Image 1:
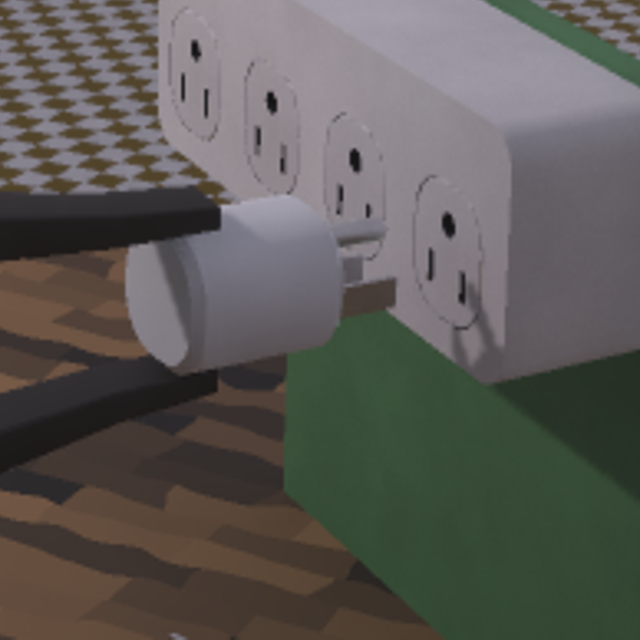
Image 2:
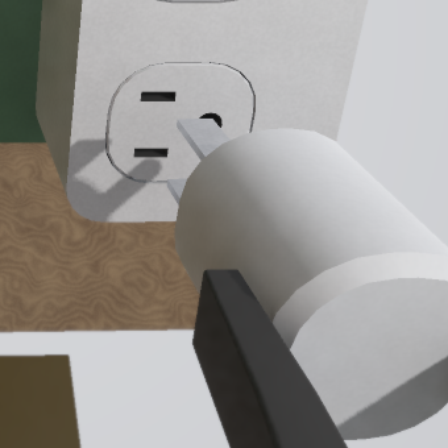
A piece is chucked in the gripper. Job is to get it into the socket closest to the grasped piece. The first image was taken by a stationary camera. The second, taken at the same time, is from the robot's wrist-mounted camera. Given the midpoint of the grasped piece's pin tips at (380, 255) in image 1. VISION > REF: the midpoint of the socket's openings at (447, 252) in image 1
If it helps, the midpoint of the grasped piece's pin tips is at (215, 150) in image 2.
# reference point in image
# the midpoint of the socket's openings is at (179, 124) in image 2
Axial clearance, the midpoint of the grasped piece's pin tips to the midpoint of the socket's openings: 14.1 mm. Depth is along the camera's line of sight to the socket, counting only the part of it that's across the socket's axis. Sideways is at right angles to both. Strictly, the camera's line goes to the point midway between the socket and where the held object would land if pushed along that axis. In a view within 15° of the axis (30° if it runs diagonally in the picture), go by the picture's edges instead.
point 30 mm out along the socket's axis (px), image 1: (312, 279)
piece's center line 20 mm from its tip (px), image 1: (291, 272)
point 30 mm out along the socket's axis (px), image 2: (244, 211)
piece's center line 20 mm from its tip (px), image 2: (268, 219)
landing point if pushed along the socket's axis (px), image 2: (187, 115)
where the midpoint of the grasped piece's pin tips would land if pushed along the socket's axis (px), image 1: (442, 242)

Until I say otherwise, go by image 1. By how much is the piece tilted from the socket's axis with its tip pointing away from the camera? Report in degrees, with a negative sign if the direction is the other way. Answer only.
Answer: 3.0

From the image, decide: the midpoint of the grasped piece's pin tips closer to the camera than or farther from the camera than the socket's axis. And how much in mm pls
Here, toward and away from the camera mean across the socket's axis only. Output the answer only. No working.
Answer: 1.3 mm farther

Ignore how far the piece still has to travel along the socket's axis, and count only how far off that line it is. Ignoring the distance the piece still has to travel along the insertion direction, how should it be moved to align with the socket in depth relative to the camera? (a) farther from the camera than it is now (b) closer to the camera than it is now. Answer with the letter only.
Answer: b
